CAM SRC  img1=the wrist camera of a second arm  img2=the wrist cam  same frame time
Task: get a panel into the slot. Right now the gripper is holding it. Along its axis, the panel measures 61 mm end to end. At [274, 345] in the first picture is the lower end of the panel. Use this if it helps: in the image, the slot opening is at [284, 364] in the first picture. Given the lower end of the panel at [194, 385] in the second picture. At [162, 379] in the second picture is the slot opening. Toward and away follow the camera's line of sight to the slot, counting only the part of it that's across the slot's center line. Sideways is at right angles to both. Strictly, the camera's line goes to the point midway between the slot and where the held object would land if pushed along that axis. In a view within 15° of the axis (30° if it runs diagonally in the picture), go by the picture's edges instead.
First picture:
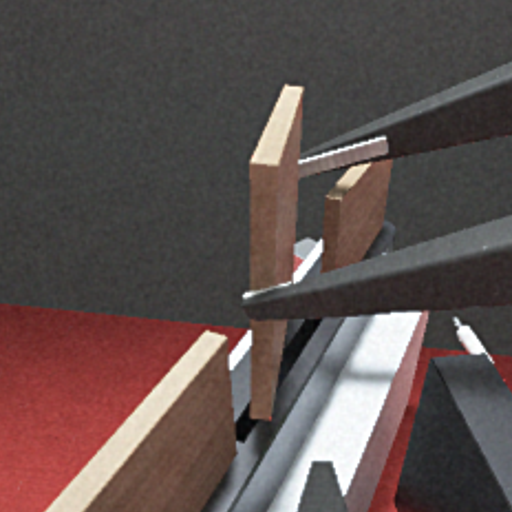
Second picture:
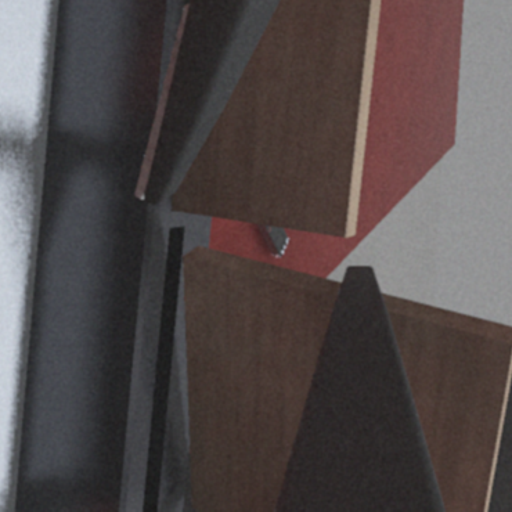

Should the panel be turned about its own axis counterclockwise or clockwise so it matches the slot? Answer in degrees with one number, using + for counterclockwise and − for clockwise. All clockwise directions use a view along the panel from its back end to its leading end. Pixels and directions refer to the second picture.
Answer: -18

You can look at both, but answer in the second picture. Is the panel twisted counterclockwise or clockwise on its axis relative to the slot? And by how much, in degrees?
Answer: counterclockwise, 18°

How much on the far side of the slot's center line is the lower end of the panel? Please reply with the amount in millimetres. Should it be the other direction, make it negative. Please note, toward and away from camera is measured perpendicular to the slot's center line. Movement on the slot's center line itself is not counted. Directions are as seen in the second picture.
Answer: 4

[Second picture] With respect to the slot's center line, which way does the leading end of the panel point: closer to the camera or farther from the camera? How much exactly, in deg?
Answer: closer, 2°

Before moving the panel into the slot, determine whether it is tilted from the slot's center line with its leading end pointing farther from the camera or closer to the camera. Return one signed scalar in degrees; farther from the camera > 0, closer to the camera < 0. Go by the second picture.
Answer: -2

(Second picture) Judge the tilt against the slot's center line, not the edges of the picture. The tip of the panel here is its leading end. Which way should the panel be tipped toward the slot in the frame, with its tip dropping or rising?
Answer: dropping
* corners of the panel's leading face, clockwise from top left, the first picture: [277, 290], [292, 291], [270, 420], [250, 418]
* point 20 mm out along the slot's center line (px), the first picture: [284, 308]
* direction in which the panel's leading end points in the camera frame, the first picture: [-0.08, 0.77, 0.63]
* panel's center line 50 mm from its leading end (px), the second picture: [430, 465]
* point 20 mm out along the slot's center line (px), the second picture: [250, 401]
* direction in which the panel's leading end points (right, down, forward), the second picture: [-0.93, -0.19, 0.32]
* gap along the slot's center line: 5 mm
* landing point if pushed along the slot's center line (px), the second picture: [172, 379]
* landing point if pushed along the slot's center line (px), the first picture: [274, 359]

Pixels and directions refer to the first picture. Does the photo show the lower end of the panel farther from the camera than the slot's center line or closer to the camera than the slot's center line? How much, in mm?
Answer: farther, 3 mm

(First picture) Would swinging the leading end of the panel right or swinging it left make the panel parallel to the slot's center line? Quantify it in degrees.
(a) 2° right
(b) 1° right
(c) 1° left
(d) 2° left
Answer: a

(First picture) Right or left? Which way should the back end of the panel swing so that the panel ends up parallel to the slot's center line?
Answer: left
